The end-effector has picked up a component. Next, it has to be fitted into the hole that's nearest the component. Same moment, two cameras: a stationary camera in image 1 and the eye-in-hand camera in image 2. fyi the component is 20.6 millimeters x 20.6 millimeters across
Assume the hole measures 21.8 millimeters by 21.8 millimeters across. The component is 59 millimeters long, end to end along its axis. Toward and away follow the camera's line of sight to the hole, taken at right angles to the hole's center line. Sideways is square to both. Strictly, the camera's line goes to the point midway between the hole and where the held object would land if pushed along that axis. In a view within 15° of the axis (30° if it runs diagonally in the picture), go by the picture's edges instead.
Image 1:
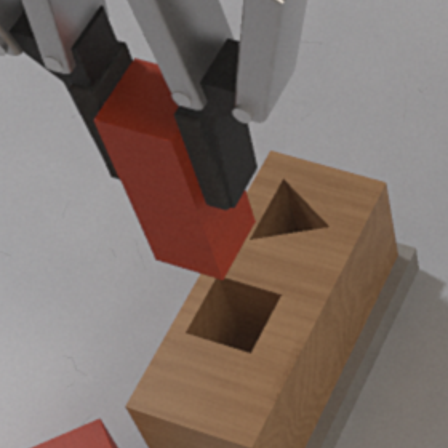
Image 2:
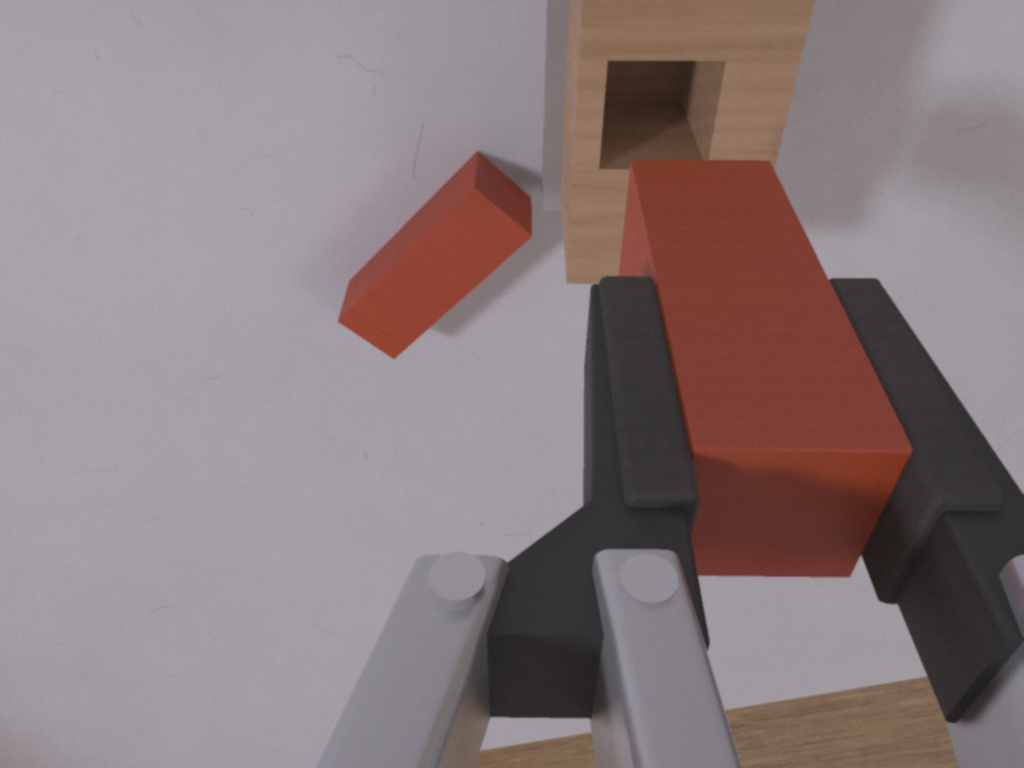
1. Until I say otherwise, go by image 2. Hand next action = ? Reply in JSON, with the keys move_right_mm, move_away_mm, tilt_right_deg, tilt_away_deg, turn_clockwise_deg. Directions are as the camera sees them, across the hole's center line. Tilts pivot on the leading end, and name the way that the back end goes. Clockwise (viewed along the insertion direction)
{"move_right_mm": 0.1, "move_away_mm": -0.1, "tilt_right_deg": 0, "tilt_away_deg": 0, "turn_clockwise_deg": 0}
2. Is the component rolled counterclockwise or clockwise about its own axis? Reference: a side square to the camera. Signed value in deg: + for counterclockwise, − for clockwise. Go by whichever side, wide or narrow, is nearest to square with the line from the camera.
-22
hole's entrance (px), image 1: [233, 313]
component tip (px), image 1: [206, 241]
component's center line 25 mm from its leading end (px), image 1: [185, 186]
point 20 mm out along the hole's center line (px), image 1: [220, 276]
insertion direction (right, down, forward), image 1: [0.04, 0.52, 0.85]
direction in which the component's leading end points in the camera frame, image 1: [0.04, 0.52, 0.85]
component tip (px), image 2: [689, 220]
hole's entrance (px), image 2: [659, 117]
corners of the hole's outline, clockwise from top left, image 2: [607, 60], [726, 60], [706, 170], [598, 169]
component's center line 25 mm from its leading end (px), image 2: [718, 315]
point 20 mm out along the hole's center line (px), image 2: [673, 165]
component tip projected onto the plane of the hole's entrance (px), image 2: [659, 118]
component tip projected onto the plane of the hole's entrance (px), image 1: [233, 314]
